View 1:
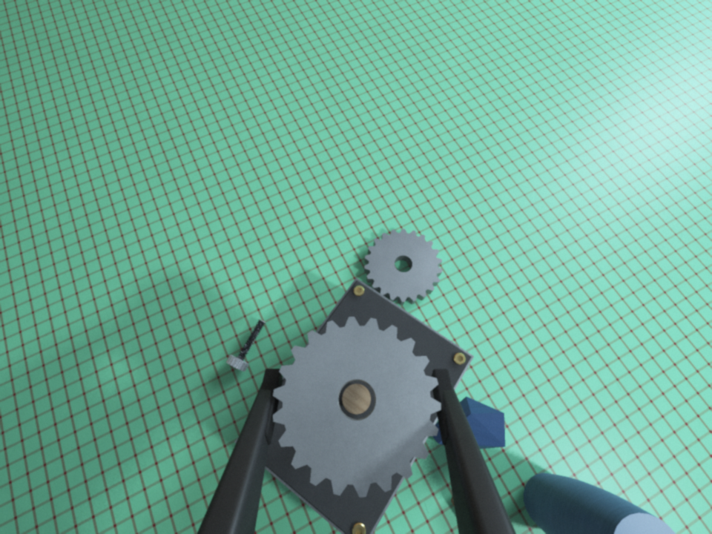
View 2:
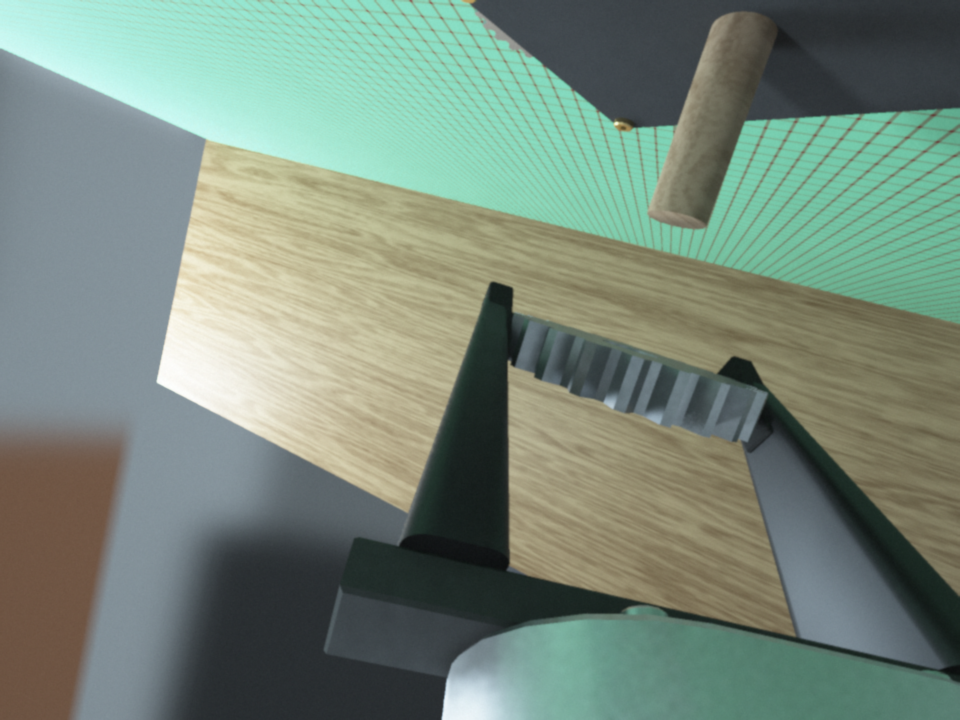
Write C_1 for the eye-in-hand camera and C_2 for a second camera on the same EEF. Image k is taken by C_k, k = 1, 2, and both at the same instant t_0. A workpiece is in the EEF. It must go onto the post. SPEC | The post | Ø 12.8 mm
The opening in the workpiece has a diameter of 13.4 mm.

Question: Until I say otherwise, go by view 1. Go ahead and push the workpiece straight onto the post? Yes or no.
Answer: Yes. It's lined up and straight, so guide it straight on.
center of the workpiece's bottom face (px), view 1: [356, 399]
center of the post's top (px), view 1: [356, 398]
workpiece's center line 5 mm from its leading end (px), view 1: [356, 399]
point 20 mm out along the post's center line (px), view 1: [356, 399]
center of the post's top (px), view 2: [676, 220]
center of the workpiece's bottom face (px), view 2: [629, 348]
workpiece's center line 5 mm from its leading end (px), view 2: [622, 369]
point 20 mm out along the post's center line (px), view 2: [644, 307]
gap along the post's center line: 30 mm
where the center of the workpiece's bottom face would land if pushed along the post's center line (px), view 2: [675, 219]
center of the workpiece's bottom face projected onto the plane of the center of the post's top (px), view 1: [356, 398]
